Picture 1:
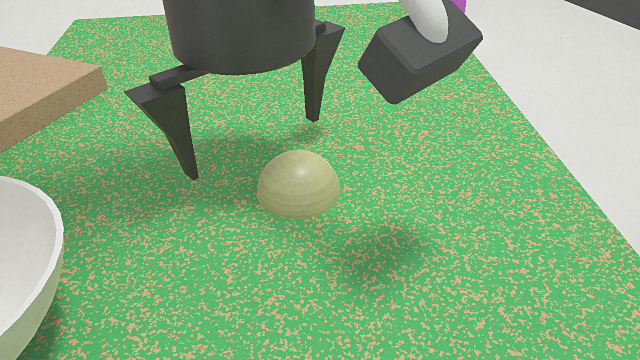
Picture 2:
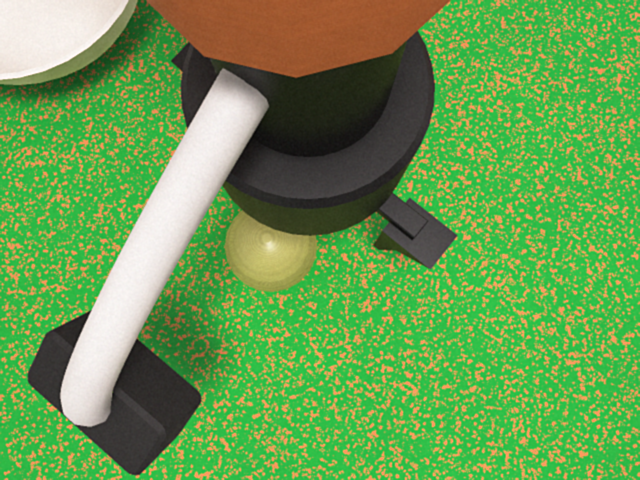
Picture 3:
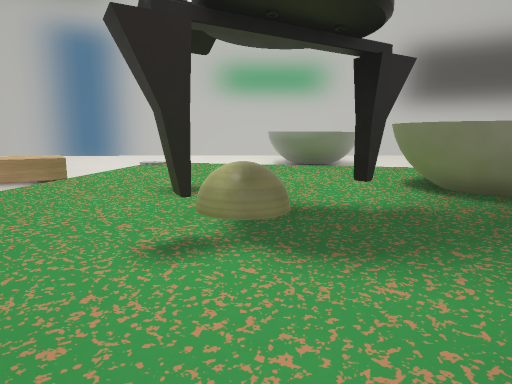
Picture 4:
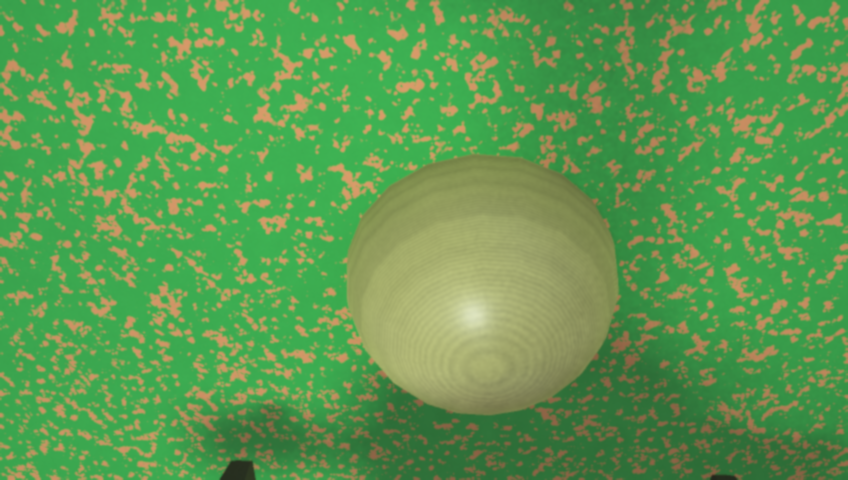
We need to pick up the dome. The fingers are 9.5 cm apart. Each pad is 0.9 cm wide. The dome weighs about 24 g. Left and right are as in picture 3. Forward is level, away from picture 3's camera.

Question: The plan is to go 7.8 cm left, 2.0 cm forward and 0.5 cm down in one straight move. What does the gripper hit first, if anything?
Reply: The dome
